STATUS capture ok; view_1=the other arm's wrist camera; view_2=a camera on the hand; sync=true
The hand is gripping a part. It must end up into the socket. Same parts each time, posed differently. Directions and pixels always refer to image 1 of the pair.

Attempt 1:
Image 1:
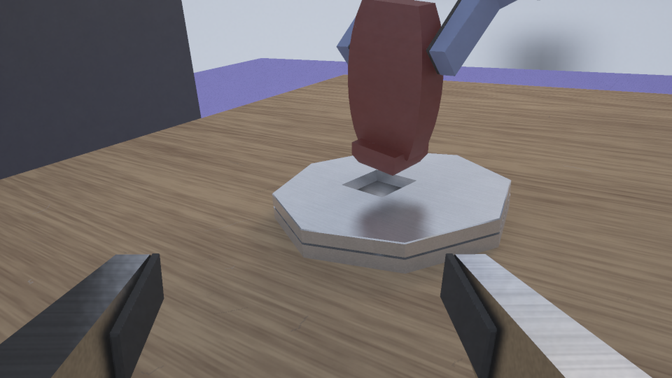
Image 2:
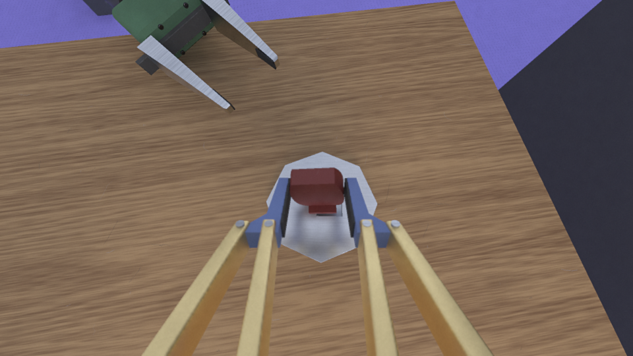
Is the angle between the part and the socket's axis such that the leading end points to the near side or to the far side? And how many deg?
6 degrees to the far side
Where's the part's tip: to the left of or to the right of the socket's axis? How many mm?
5 mm right
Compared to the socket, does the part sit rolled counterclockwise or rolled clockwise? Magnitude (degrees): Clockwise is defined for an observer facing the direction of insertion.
1 degree counterclockwise
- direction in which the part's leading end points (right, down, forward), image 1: [0.00, 0.88, 0.48]
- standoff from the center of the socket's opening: 11 mm

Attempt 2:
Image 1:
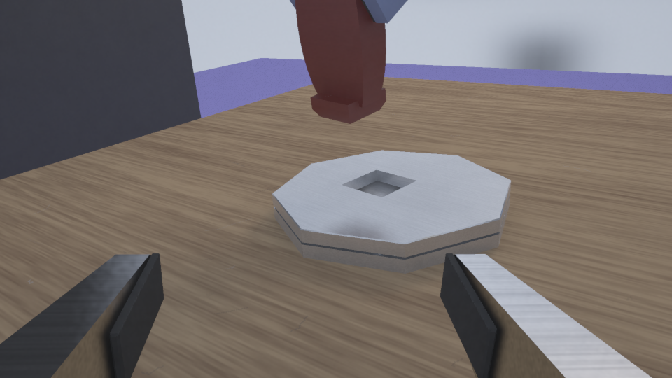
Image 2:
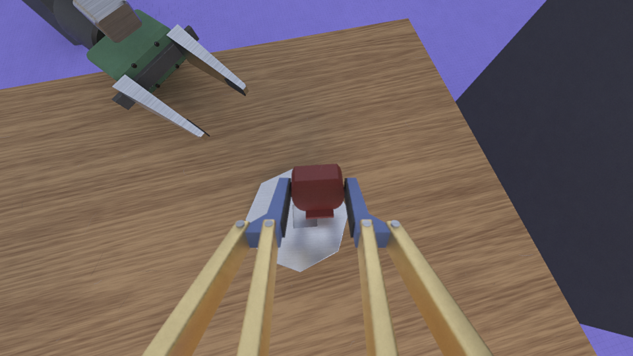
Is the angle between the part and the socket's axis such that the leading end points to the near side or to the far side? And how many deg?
6 degrees to the far side
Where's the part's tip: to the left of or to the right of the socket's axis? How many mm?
12 mm left
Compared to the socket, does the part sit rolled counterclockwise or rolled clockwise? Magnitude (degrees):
1 degree clockwise
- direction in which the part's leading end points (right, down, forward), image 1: [0.13, 0.87, 0.47]
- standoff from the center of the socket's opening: 31 mm

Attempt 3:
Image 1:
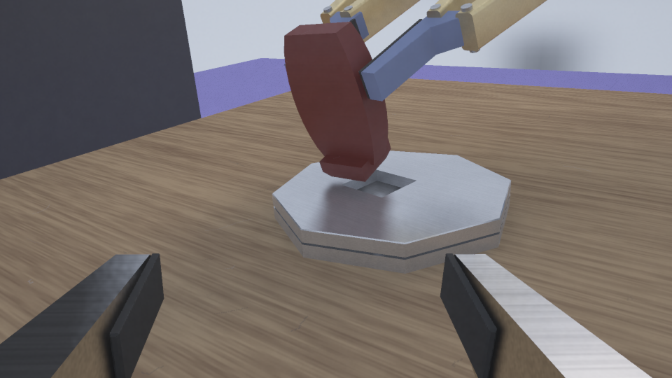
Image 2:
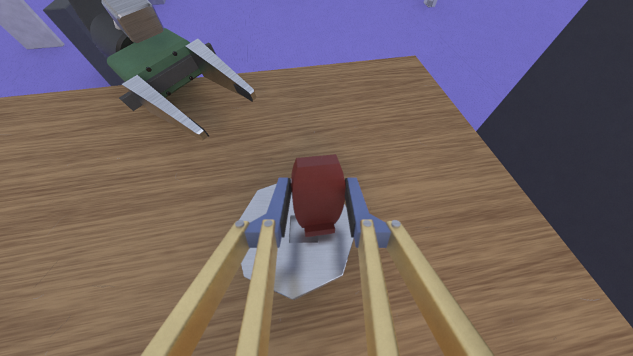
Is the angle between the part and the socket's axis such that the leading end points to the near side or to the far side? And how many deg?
13 degrees to the far side
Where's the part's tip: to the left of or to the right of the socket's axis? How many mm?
9 mm left
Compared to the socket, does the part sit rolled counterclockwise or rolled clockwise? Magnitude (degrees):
8 degrees counterclockwise
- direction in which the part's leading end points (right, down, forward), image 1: [0.27, 0.79, 0.55]
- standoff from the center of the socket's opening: 5 mm
